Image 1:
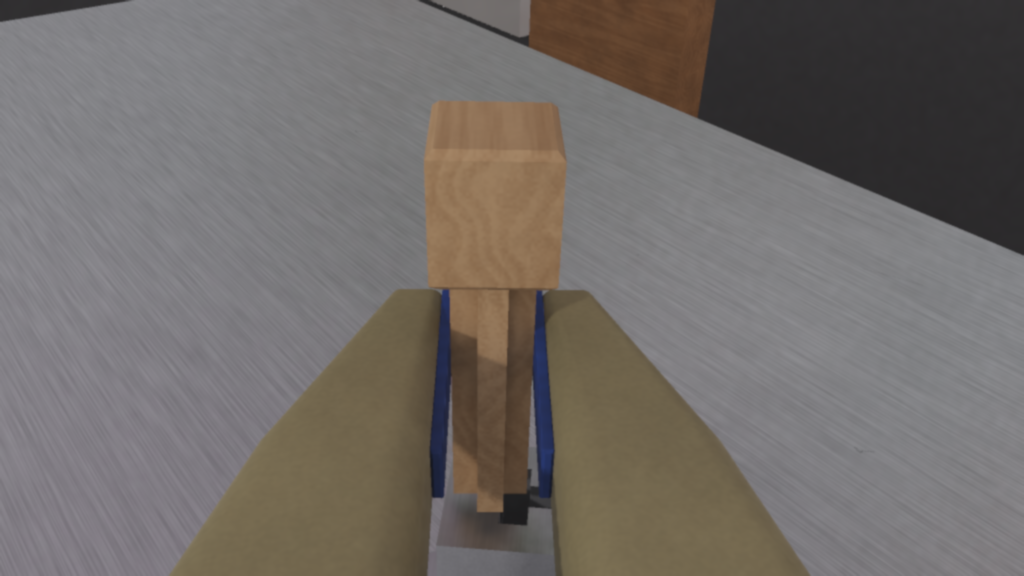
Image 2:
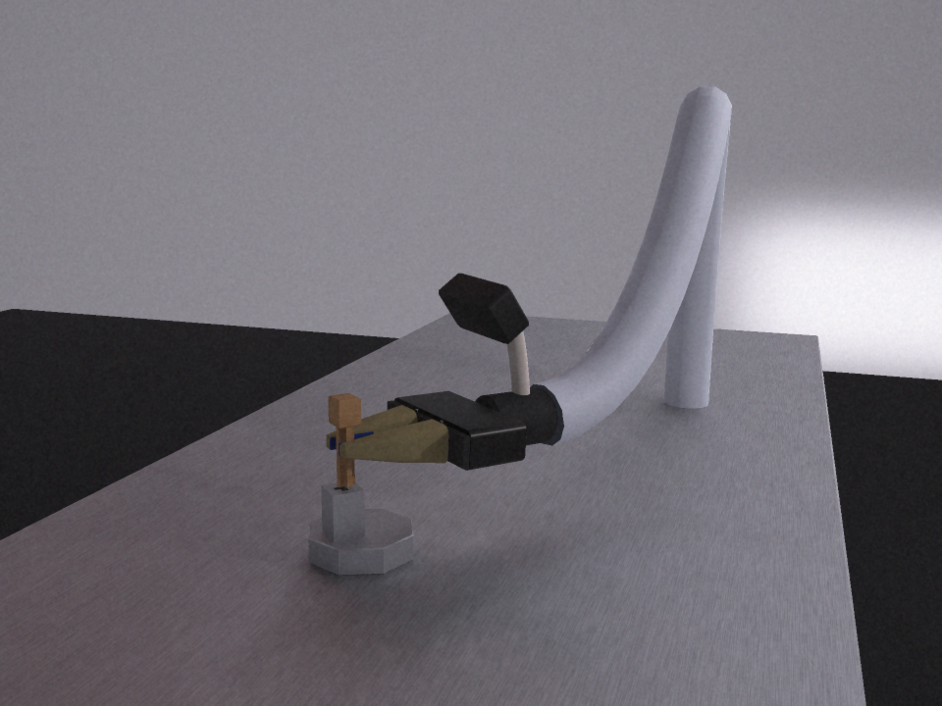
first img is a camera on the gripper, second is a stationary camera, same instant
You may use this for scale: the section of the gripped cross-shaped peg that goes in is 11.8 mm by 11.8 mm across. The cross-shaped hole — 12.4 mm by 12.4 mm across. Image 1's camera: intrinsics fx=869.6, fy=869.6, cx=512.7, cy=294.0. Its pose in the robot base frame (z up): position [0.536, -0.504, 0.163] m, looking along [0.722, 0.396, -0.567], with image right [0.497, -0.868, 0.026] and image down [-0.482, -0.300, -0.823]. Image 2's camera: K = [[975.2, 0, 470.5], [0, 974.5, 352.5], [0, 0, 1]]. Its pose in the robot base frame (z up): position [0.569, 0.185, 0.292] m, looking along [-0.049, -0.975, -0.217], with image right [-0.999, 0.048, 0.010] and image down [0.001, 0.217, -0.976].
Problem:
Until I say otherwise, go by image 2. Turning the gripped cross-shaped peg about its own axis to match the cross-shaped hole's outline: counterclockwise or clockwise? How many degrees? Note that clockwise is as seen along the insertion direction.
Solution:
Clockwise, 6°

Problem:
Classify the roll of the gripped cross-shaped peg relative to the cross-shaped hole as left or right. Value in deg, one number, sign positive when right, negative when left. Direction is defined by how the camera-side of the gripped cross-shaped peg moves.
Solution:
+6

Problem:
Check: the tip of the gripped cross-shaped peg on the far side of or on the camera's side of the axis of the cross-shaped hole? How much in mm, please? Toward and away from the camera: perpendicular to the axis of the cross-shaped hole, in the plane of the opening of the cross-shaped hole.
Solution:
Camera's side, 4 mm

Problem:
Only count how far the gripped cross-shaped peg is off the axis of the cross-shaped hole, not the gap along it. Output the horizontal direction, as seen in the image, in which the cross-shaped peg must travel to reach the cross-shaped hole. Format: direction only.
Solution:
left

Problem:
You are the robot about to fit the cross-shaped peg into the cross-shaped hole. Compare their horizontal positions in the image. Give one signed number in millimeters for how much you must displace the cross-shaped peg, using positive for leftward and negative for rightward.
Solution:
+2 mm
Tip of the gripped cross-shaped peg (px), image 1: (490, 484)
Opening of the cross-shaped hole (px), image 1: (515, 495)
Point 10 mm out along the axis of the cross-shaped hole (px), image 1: (517, 451)
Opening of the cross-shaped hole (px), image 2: (342, 487)
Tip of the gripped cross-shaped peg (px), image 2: (346, 484)
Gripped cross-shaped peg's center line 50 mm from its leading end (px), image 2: (344, 415)
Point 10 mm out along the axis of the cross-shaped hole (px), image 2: (342, 473)
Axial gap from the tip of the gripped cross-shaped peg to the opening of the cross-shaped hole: 3 mm
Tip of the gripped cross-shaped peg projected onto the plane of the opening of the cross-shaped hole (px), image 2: (346, 489)
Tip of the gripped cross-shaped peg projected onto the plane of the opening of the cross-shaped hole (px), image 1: (489, 497)
